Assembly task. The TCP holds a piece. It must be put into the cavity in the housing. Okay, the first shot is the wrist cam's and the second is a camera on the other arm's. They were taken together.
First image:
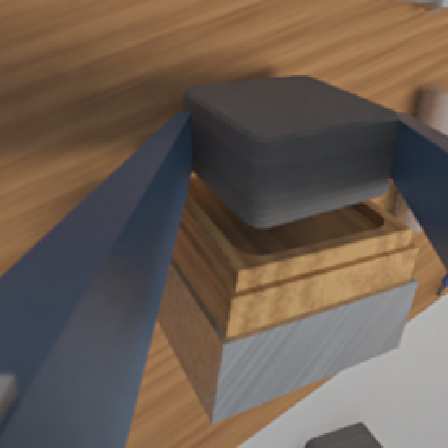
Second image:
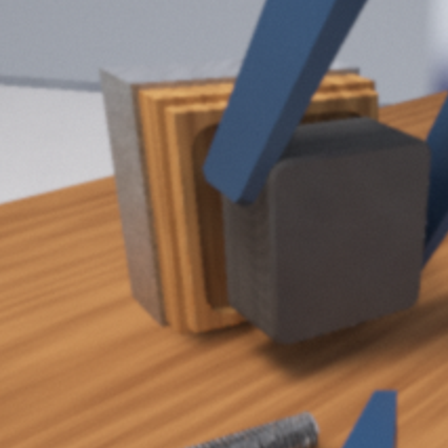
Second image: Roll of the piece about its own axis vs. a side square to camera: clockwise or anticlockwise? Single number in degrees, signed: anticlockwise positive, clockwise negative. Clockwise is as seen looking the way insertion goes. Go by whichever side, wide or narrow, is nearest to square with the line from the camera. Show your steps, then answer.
Across its leading end, its midline runs from [301, 128] to [302, 290]
Square to the camera, that would run from [343, 138] to [261, 287]
So it's rolled about 35° anticlockwise
=> 35
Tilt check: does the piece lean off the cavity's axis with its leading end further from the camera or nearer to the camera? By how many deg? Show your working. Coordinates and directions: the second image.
If it were straight, the piece would be seen about 33° from end-on
It's seen about 38° from end-on
Its tail end leans 38 - 33 = 5° further from the camera, so its leading end points nearer to the camera
=> 5° nearer
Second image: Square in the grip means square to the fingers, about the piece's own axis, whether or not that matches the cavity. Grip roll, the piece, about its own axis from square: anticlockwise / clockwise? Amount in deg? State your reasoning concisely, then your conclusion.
Across its leading end, its midline runs from [301, 128] to [302, 290]
Square in the fingers, that would run from [338, 134] to [267, 289]
So it's rolled about 30° anticlockwise
=> 30° anticlockwise
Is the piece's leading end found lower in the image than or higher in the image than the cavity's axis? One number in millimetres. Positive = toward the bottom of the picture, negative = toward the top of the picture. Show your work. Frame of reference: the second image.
Leading end at [301, 213], cavity at [287, 213]
Gap along the axis ≈ 7.1 mm
Pushed straight in, it lands at [288, 206]
Its miss has a component of 7.0 px toward the top of the picture
Scale that way ≈ 3.89 px/mm
Offset = 7.0 / 3.89 = 1.8 mm
=> -1.8
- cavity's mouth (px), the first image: [275, 195]
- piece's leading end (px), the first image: [281, 176]
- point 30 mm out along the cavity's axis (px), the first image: [292, 98]
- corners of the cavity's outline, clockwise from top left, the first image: [167, 168], [295, 153], [394, 224], [244, 260]
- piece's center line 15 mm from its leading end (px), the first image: [285, 127]
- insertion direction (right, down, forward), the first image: [-0.13, 0.93, 0.34]
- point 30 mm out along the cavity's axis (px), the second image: [347, 248]
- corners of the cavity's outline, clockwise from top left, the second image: [188, 126], [367, 108], [365, 282], [207, 318]
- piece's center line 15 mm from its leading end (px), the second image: [335, 233]
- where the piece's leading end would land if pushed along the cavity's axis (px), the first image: [277, 198]
